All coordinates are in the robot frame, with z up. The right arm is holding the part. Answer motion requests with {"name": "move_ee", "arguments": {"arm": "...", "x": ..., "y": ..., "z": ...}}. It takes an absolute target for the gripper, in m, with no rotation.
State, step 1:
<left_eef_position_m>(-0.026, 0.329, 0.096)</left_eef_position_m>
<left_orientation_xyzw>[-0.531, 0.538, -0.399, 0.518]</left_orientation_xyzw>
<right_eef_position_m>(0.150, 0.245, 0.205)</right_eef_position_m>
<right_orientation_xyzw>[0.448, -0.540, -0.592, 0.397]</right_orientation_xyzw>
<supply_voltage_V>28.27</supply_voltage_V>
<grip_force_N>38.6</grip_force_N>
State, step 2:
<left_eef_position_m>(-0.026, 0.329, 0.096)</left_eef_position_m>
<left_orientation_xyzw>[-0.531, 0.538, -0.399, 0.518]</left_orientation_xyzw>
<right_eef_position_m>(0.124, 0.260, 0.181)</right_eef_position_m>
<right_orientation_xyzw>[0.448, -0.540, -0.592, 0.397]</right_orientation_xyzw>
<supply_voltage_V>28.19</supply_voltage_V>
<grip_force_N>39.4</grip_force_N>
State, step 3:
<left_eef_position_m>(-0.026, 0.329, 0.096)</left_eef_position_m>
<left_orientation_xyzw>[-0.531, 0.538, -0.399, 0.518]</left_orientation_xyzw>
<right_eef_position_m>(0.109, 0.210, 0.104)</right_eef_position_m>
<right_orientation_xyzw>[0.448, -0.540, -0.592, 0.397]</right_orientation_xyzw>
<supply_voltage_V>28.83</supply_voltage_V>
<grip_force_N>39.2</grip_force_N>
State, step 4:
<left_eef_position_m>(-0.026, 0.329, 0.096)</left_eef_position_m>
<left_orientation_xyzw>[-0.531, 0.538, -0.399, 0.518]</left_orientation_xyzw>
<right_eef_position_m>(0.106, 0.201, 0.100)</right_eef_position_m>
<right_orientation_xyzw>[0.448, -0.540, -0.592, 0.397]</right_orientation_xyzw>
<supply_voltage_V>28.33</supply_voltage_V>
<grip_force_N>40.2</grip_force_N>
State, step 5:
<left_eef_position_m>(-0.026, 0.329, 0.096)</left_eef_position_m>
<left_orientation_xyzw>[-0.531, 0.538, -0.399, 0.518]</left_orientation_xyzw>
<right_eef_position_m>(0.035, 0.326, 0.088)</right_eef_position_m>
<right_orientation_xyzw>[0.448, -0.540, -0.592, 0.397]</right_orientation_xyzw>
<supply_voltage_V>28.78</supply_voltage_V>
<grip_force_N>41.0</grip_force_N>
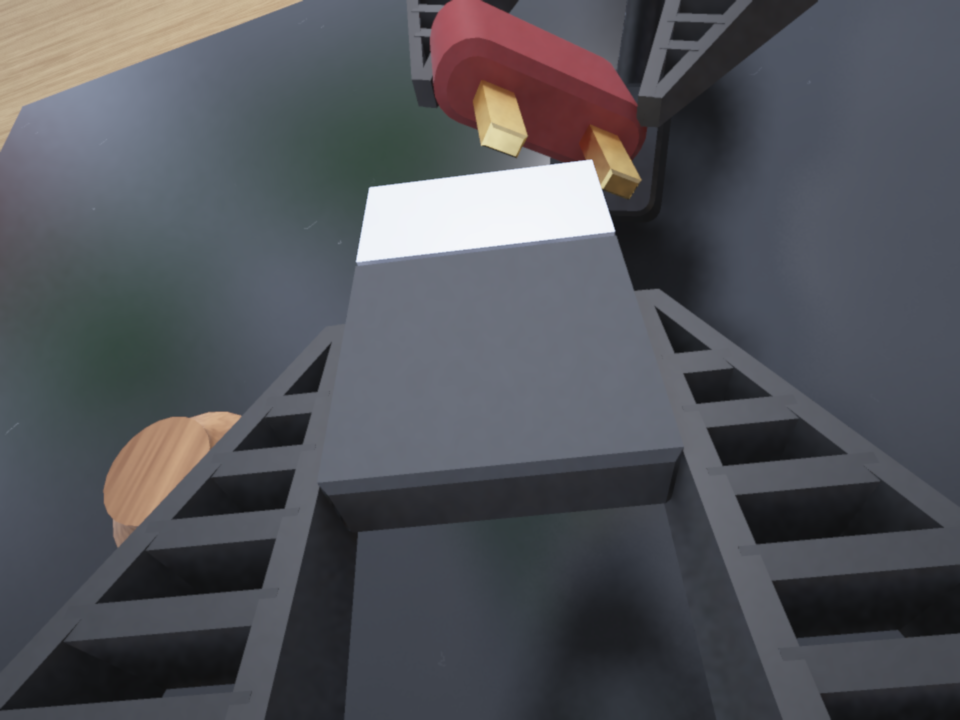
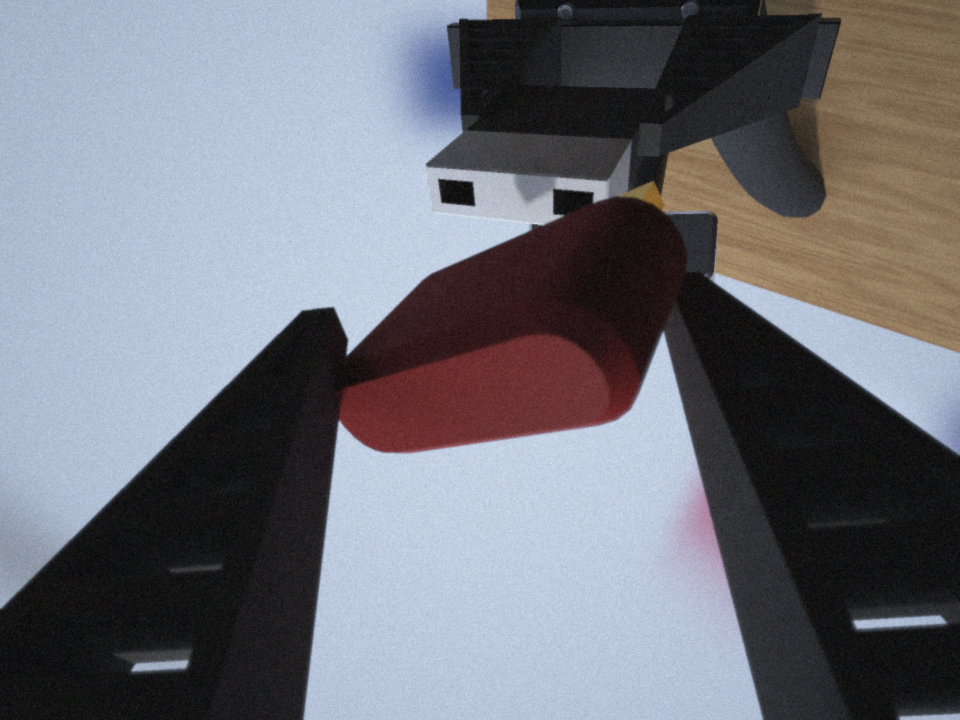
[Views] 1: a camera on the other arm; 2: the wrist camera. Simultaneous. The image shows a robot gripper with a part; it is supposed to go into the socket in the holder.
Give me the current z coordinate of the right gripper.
0.088 m
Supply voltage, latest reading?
28.78 V
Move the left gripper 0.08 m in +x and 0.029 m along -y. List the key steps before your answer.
Now at (-0.026, 0.329, 0.096)
Move by (0.080, -0.029, 0.000)
x: -0.026 + 0.080 = 0.054
y: 0.329 - 0.029 = 0.300
z: 0.096 + 0.000 = 0.096
=> {"name": "move_ee", "arguments": {"arm": "left", "x": 0.054, "y": 0.300, "z": 0.096}}
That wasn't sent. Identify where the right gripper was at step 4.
(0.106, 0.201, 0.100)
